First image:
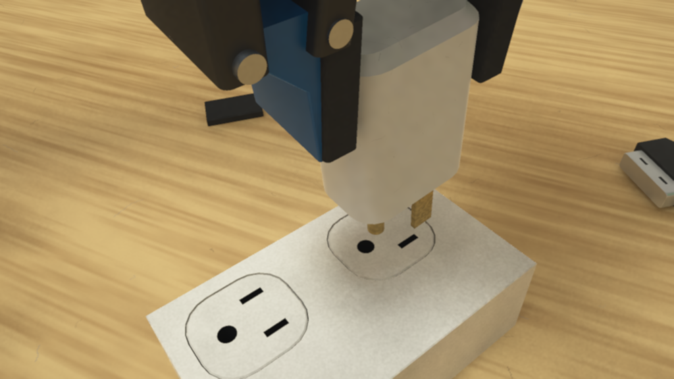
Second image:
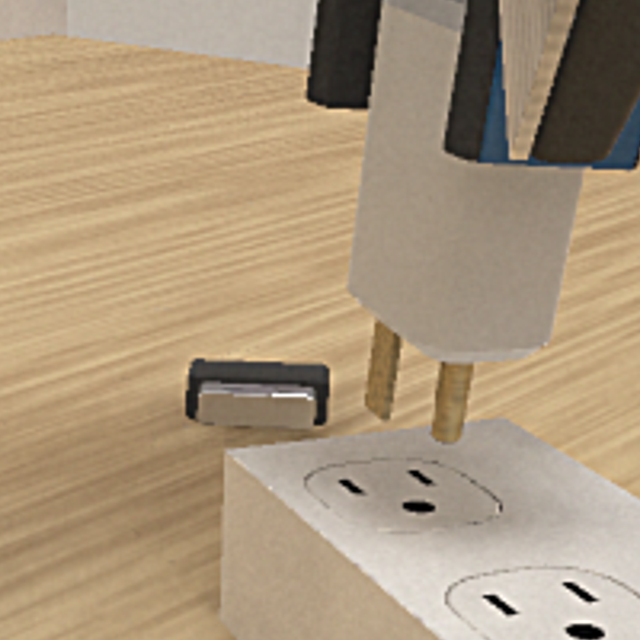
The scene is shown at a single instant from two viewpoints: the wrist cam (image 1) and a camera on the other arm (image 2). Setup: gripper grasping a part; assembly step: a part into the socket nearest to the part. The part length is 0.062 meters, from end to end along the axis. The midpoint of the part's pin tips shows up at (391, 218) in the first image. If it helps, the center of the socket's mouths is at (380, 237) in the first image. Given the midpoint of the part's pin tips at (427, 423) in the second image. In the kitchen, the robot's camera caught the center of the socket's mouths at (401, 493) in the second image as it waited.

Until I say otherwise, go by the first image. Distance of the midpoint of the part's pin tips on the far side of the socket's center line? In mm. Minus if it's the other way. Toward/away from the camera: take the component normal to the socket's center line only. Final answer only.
-2

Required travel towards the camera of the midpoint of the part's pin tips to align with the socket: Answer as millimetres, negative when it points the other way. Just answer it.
-2

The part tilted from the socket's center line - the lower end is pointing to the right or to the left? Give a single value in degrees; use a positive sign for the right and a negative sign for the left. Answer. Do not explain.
2

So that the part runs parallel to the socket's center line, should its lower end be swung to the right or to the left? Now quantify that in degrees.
Left, 2 degrees

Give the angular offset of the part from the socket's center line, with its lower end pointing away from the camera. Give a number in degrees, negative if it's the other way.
4

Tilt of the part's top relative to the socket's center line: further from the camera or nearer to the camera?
Nearer

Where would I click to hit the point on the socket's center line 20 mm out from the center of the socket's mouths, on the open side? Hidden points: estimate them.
(381, 188)

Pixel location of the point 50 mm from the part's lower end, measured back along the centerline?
(391, 67)

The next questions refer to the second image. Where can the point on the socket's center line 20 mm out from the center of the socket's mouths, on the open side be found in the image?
(412, 370)

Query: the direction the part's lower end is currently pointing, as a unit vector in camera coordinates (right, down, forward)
[-0.08, 0.85, 0.53]

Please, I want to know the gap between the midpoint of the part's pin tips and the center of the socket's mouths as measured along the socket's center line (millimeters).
11 mm

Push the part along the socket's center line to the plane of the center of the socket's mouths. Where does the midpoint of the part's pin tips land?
(421, 489)

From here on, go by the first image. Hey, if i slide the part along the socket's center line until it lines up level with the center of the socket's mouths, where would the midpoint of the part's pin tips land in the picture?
(390, 243)

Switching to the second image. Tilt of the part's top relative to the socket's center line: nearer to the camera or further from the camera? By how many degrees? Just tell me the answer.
Nearer, 3 degrees

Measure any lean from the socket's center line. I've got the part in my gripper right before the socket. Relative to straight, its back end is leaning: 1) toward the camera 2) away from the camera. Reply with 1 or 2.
1
